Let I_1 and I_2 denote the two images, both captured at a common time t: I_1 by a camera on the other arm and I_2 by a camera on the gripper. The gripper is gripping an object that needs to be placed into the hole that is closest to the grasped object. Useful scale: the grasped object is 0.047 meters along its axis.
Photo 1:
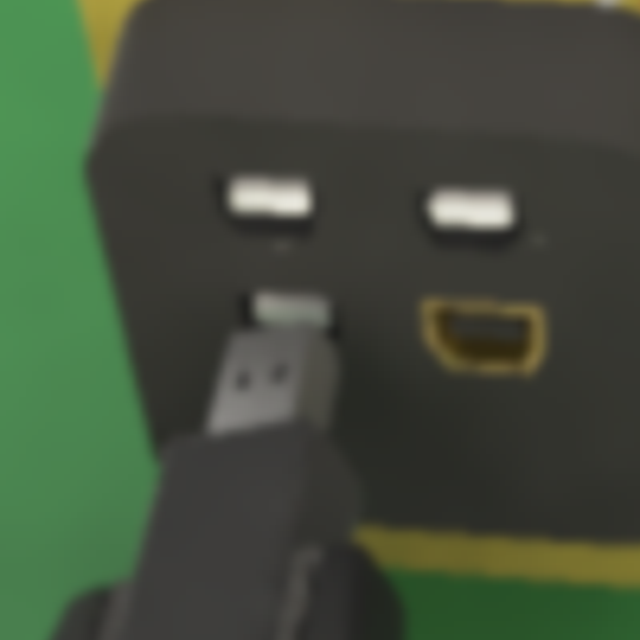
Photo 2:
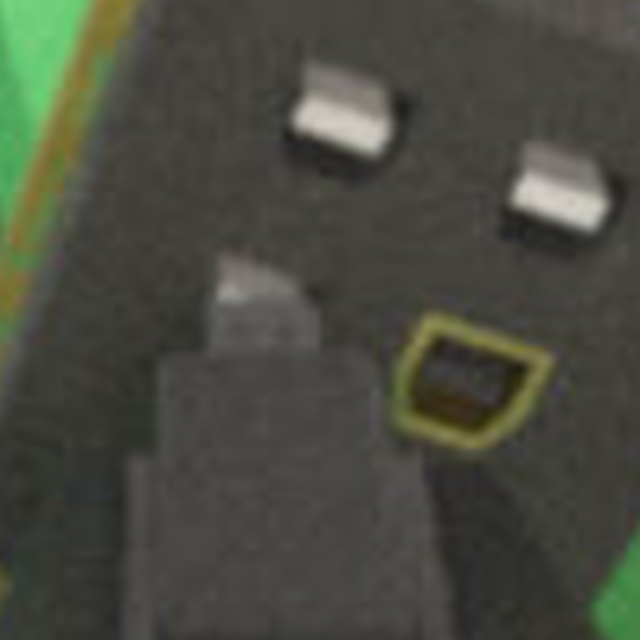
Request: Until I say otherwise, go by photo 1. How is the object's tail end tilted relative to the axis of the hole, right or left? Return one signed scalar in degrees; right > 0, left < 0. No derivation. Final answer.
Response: -1
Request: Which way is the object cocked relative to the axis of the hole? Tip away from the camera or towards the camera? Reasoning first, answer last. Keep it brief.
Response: If it were straight, the object would be seen about 57° from end-on
It's seen about 53° from end-on
Its tail end leans 57 - 53 = 4° towards the camera, so its tip points away from the camera
=> Away
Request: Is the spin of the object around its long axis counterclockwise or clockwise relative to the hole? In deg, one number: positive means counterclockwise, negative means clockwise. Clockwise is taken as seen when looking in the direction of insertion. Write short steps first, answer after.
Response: Across its tip, its midline runs from [252, 358] to [333, 343]
Matched to the hole, that would run from [247, 347] to [337, 354]
So it's rolled about 21° counterclockwise
=> +21
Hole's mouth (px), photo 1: [290, 323]
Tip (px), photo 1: [292, 351]
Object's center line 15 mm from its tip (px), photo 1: [258, 495]
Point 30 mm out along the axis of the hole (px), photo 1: [223, 636]
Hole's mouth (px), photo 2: [255, 316]
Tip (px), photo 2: [259, 341]
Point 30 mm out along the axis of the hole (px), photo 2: [257, 549]
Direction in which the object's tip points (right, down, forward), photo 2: [0.04, -0.54, 0.84]
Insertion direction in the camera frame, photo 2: [0.07, -0.60, 0.80]
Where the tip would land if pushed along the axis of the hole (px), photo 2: [259, 325]
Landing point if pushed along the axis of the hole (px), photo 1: [297, 328]
